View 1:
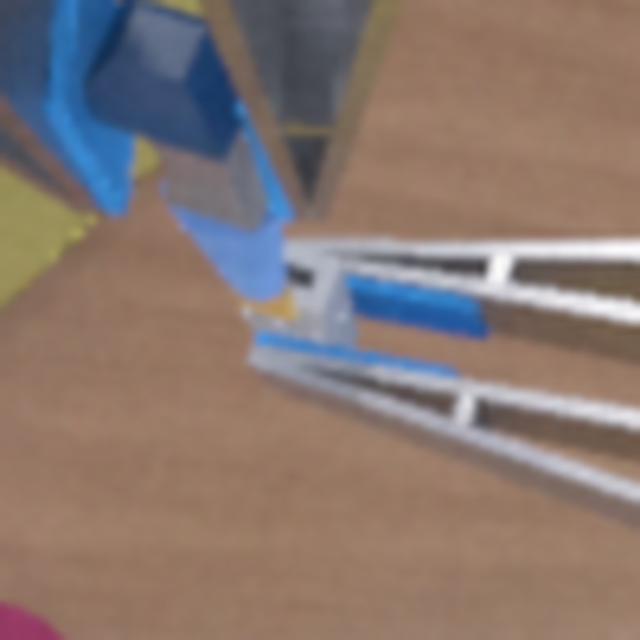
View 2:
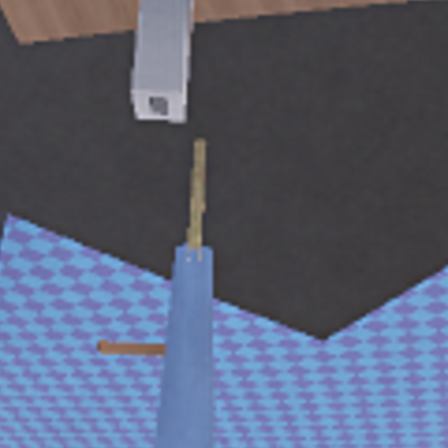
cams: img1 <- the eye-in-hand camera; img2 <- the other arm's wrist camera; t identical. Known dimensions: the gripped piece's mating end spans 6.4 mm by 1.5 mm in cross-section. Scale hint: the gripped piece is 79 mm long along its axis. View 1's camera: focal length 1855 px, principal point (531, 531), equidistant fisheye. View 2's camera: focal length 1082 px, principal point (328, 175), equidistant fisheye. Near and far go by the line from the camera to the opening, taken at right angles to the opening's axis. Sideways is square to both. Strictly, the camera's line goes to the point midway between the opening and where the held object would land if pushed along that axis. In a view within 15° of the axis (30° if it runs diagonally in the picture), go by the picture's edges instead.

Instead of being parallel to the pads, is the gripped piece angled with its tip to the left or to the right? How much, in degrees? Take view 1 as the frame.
0°
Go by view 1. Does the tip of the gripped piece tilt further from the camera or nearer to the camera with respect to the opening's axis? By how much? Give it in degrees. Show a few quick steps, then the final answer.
If it were straight, the gripped piece would be seen about 15° from end-on
It's seen about 15° from end-on
Its back end leans 15 - 15 = 0°
=> 0°
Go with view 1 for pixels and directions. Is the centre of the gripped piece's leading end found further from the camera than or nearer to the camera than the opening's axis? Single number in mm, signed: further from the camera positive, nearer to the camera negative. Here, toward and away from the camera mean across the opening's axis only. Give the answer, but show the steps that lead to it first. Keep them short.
View 1: tip at (270, 309), opening at (285, 271)
View 2: tip at (200, 147), opening at (158, 105)
Let g be the gap along the axis, d the offset away from view 1's camera, and s the offset to the right in view 1
s ≈ -3.1 mm
In view 1 it looks -3.5 mm out along the axis: 0.28 g + 0.96 d + 0.02 s = -3.5
In view 2 it looks 5.0 mm out along the axis: 0.94 g + 0.23 d - 0.23 s = 5.0
Solving: g = 5.9 mm, d = -5.3 mm
=> -5.3
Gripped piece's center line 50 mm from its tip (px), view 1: (211, 169)
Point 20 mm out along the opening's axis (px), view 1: (267, 221)
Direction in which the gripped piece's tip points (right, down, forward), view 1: [-0.03, 0.13, 0.99]
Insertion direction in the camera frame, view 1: [-0.03, 0.13, 0.99]
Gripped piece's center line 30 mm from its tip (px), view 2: (187, 375)
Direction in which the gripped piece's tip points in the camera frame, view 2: [0.03, -0.96, 0.28]
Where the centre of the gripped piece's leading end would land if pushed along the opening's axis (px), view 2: (203, 105)
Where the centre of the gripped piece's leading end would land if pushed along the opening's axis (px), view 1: (275, 321)
